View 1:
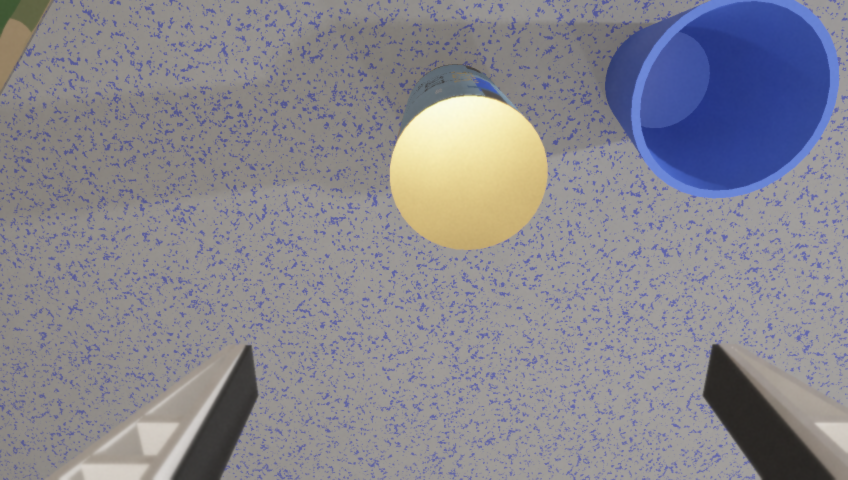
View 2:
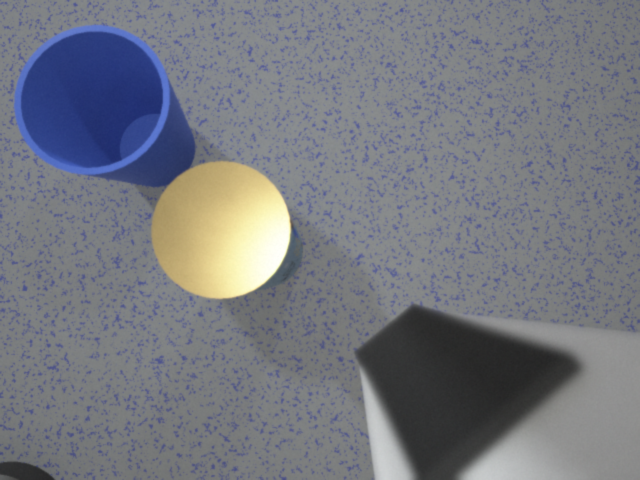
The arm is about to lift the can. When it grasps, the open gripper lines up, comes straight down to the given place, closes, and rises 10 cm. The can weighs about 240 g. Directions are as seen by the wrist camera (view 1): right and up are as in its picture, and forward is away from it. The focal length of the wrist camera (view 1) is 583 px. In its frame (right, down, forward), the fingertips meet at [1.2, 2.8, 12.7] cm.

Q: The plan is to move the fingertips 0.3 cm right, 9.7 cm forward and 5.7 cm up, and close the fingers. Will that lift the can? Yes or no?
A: Yes

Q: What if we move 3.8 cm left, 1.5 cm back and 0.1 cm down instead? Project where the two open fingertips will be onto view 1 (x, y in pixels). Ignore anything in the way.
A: [38, 392] and [545, 392]

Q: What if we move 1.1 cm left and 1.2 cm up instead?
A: [204, 313] and [654, 312]
